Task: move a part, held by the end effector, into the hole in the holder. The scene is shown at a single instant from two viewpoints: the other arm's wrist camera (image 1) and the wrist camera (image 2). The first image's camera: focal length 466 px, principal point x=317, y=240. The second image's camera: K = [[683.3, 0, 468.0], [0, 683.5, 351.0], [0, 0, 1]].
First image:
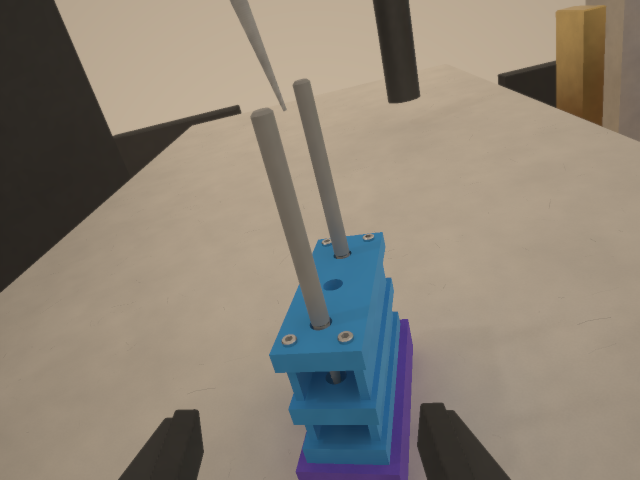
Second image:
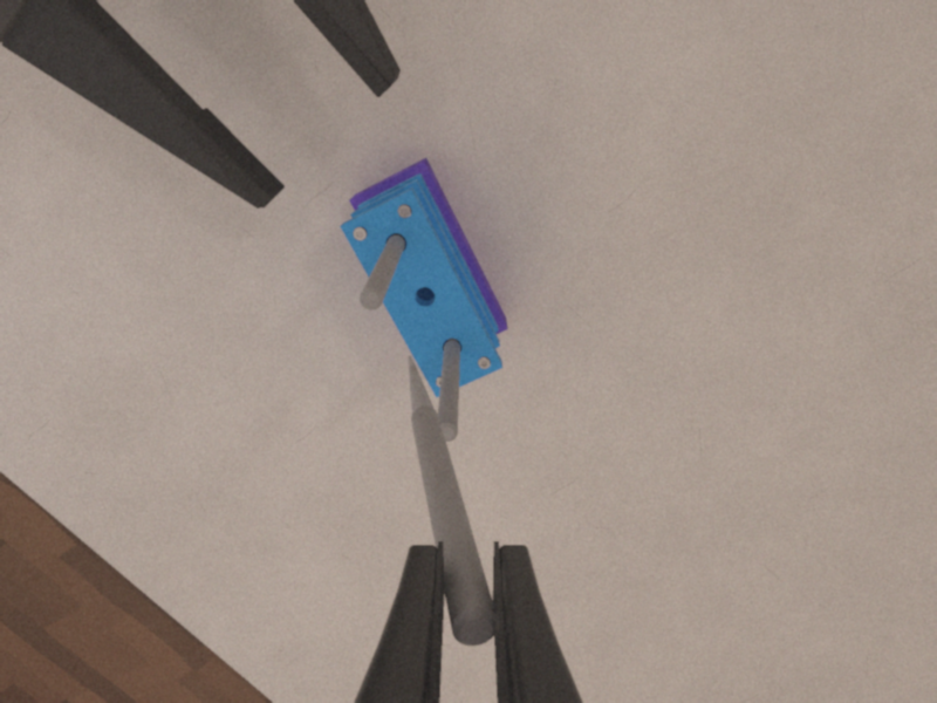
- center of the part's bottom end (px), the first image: x=285, y=110
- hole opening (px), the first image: x=332, y=284
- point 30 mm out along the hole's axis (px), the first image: x=313, y=211
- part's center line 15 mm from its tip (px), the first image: x=264, y=62
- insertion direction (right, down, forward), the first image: [0.23, 0.87, 0.43]
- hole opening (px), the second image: x=425, y=296
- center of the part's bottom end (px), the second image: x=409, y=357
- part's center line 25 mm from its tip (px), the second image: x=417, y=389
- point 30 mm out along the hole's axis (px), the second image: x=419, y=322
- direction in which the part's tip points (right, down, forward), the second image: [-0.16, -0.31, 0.94]
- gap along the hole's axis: 65.2 mm
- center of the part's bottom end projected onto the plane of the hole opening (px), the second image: x=423, y=292
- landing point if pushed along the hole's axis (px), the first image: x=331, y=287

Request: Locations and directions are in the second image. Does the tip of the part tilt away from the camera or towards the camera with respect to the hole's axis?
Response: away

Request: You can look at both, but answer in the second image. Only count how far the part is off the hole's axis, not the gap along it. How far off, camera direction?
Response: 1.5 mm too close to the camera.

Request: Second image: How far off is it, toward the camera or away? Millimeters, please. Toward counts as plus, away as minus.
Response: +1.5 mm

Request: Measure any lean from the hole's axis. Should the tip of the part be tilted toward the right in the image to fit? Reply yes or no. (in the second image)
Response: yes

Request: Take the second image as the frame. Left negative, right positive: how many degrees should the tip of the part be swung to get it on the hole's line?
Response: 8.3°

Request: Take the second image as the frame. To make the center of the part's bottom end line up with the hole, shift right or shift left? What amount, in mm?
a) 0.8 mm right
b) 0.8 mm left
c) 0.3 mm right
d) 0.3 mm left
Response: a

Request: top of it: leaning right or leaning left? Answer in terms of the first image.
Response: left

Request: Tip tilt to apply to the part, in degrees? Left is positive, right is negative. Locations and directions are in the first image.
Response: +8.5°
